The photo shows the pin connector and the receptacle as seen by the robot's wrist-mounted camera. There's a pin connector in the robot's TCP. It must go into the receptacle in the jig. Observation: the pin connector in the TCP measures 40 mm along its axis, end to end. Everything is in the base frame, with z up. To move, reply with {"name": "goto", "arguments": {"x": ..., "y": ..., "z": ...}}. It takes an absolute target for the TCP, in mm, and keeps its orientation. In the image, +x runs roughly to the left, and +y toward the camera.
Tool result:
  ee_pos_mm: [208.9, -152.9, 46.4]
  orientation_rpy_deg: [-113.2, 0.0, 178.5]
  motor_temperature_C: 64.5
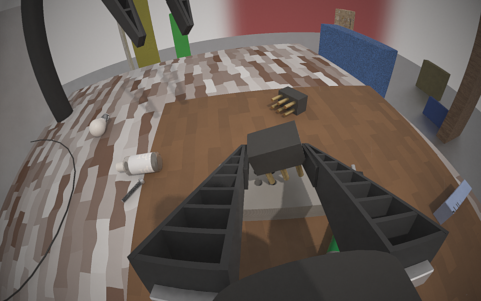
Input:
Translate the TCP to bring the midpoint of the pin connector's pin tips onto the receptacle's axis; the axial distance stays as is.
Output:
{"name": "goto", "arguments": {"x": 231.6, "y": -157.6, "z": 46.4}}
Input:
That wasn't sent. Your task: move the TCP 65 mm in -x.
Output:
{"name": "goto", "arguments": {"x": 143.9, "y": -152.9, "z": 46.4}}
